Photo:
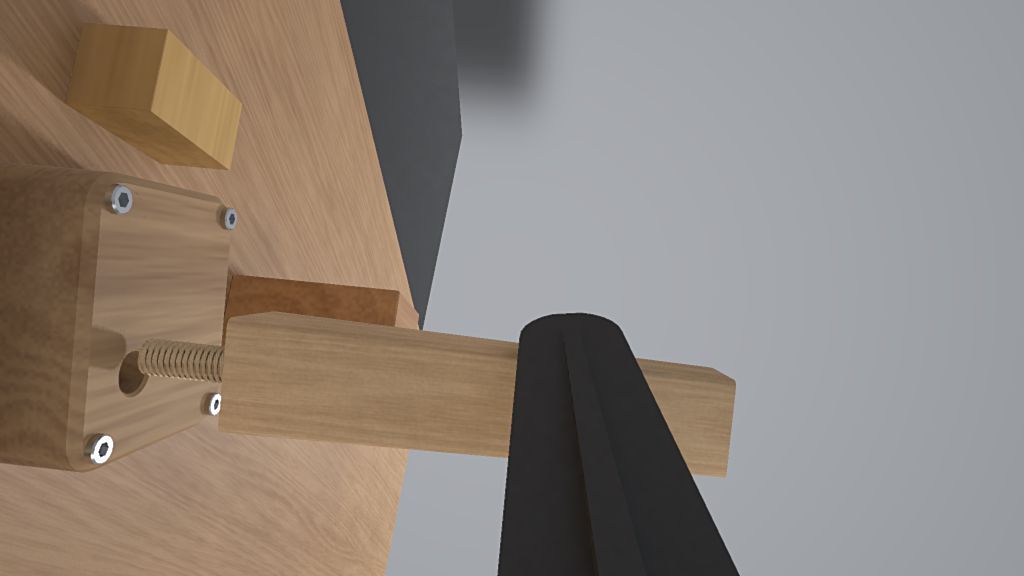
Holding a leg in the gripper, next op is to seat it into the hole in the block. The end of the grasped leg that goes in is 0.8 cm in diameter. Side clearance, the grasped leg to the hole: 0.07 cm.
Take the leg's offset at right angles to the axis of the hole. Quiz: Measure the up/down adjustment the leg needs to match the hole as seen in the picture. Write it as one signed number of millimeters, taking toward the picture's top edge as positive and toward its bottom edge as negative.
-3.7 mm

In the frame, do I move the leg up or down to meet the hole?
down

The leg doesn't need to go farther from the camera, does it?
Yes, it does.

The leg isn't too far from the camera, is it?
No, it isn't.
